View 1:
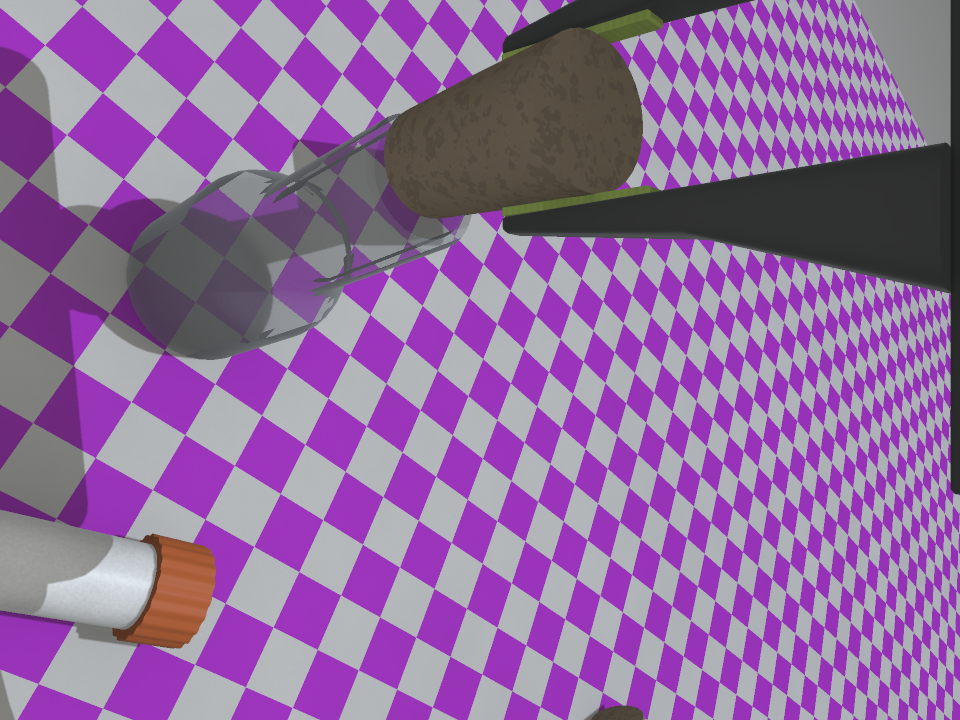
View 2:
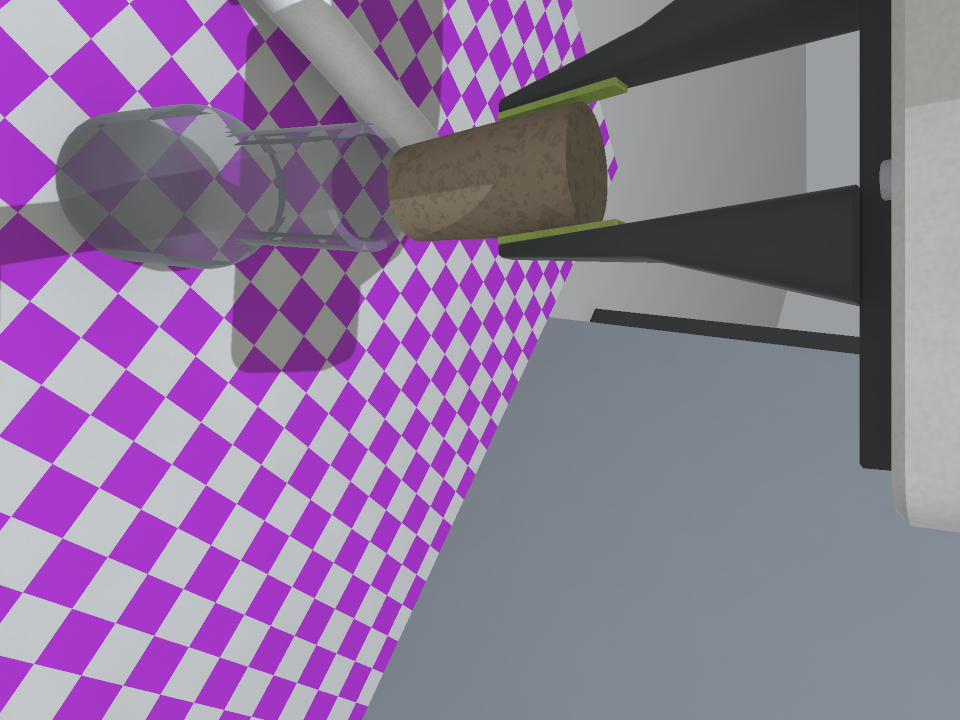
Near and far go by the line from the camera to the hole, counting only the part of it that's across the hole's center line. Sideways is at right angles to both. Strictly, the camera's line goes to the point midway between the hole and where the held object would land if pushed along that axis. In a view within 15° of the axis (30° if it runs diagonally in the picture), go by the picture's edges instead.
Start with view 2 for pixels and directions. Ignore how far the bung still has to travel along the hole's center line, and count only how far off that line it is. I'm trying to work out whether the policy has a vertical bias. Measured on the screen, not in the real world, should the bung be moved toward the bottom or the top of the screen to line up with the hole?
Top
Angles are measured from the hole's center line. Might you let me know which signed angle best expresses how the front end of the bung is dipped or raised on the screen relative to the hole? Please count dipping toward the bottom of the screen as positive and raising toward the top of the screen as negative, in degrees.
+7°
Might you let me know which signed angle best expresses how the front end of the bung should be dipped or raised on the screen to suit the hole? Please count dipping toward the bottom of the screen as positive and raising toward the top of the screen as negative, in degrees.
-7°
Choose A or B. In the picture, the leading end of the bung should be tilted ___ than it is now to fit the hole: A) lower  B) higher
B
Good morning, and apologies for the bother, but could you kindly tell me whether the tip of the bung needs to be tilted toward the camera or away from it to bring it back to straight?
Away
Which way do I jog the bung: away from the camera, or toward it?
toward
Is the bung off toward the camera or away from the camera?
away from the camera
